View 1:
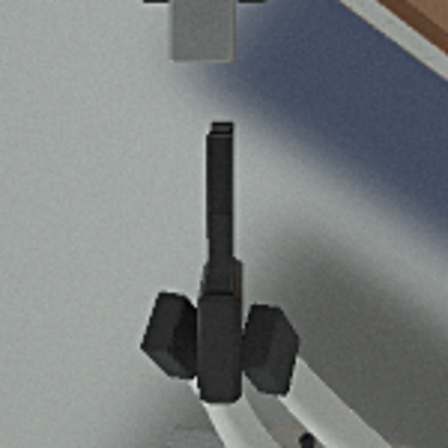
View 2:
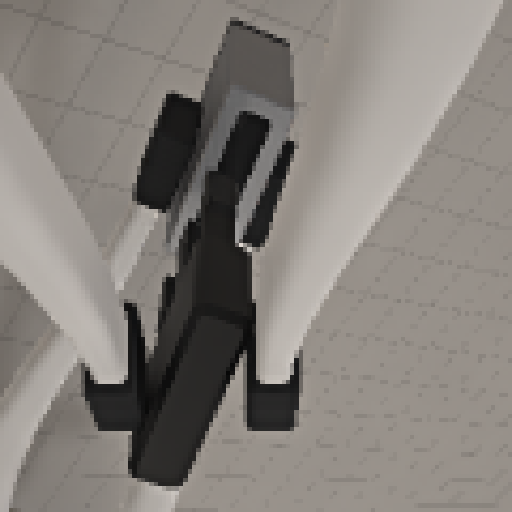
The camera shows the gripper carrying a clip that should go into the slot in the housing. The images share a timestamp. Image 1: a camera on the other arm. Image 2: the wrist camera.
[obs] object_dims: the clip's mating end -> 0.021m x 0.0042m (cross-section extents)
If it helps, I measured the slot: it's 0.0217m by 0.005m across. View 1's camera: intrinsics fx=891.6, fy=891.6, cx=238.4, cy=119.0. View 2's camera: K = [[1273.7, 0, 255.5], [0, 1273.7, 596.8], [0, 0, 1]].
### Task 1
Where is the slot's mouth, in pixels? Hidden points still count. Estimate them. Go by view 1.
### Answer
(204, 58)
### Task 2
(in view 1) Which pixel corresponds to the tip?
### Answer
(221, 128)
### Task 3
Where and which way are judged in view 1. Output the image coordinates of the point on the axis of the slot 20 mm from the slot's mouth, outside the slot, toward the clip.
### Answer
(205, 171)
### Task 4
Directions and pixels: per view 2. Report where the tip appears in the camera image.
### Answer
(197, 235)
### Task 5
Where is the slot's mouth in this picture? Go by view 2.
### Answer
(228, 184)
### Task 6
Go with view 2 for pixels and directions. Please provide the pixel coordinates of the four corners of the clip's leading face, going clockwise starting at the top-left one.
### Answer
(207, 168), (236, 179), (188, 297), (161, 287)
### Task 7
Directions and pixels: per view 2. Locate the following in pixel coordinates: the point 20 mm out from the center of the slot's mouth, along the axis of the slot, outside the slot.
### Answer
(227, 245)
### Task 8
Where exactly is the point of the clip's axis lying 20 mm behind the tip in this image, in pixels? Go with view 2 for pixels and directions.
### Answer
(193, 303)
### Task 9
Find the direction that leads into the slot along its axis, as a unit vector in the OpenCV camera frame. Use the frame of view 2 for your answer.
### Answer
[-0.01, -0.65, 0.76]
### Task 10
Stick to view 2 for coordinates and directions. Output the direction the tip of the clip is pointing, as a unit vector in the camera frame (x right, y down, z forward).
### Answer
[-0.01, -0.65, 0.76]
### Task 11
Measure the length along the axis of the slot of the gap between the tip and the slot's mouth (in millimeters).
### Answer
12
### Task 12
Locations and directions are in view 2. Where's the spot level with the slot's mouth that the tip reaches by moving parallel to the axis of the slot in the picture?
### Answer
(199, 200)
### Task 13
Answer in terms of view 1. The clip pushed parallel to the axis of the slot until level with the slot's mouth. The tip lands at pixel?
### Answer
(221, 59)
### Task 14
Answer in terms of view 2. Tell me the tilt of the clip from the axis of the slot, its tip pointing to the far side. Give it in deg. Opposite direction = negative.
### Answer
0.0
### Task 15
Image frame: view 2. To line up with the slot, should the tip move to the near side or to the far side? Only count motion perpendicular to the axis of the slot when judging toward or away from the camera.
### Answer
near side
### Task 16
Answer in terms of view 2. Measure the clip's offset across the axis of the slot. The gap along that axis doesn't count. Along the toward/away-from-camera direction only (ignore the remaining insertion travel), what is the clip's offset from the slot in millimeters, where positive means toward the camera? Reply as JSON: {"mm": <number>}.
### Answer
{"mm": -3}
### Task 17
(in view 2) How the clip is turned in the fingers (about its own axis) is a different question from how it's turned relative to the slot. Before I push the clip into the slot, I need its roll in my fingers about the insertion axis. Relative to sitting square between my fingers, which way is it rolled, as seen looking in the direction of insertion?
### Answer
Clockwise
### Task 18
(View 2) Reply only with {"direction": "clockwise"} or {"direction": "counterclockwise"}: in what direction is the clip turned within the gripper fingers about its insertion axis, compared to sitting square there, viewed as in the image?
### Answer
{"direction": "clockwise"}
